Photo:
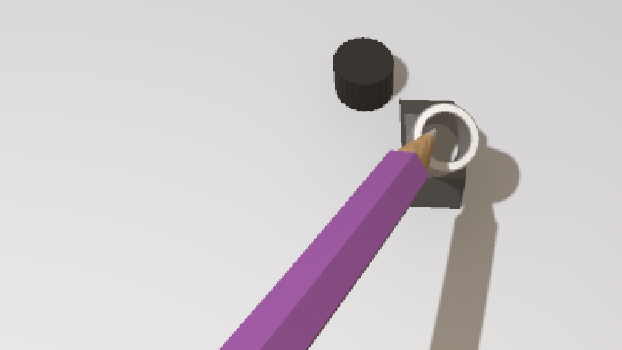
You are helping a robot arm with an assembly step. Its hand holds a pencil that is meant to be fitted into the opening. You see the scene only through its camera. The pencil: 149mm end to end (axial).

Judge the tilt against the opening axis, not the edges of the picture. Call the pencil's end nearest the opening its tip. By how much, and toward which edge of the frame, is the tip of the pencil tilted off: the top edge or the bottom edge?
25° toward the top edge
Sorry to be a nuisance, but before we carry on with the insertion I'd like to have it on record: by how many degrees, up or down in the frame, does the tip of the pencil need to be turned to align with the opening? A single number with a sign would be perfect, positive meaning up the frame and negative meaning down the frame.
-25°
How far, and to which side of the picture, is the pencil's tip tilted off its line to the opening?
18° to the right
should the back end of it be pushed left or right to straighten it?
right
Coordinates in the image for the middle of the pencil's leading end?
[434, 131]
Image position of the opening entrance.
[446, 137]
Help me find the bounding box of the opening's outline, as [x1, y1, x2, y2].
[422, 112, 470, 161]
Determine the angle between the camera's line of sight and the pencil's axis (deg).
24°
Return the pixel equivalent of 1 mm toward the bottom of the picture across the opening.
4.4
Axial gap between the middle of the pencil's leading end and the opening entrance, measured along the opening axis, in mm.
Unclear when looking along the axis: probably 0 to 16 mm. A look from the side would help.
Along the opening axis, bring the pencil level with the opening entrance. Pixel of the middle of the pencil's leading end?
[434, 131]
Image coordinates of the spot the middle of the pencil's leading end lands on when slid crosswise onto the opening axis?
[446, 136]
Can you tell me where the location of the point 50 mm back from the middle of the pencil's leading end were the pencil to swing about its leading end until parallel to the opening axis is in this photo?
[458, 104]
